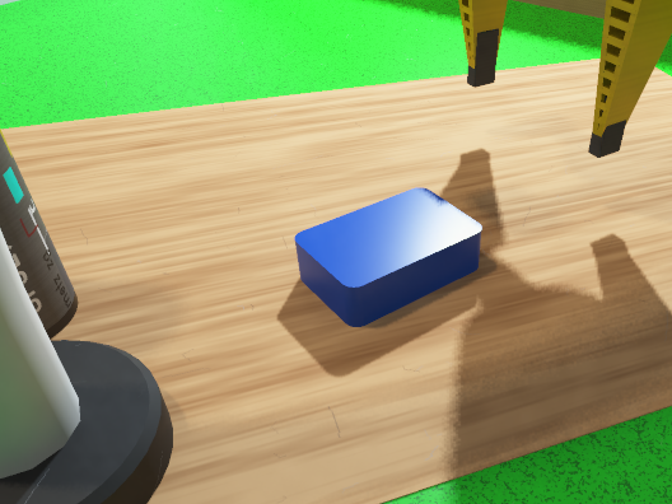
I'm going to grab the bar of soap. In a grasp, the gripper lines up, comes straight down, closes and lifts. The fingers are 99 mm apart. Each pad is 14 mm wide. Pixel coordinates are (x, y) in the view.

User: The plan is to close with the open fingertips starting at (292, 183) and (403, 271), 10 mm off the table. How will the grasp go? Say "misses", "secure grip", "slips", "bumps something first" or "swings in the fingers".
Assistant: bumps something first
